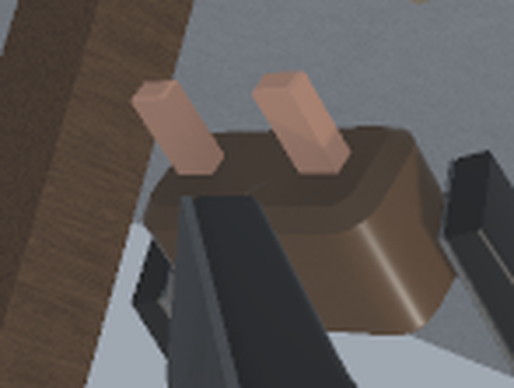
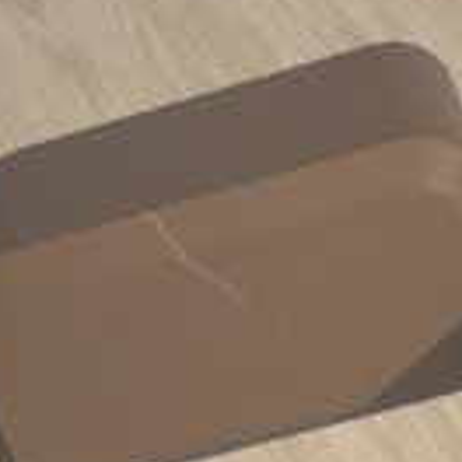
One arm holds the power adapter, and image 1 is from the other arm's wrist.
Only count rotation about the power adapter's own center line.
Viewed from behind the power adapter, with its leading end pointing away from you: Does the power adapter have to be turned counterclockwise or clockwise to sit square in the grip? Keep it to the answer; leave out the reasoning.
Clockwise
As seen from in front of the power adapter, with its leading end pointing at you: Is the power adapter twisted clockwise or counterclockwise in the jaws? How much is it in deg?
Clockwise, 19°
